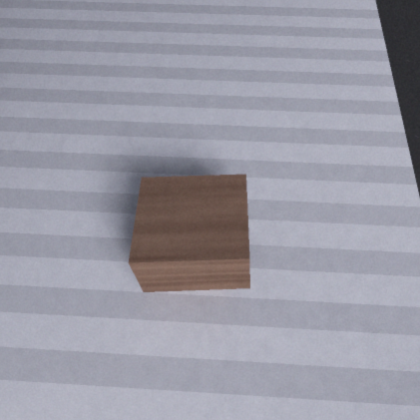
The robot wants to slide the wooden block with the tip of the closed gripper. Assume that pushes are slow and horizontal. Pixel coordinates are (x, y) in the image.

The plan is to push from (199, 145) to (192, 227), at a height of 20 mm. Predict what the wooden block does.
It slides along with almost no turn.
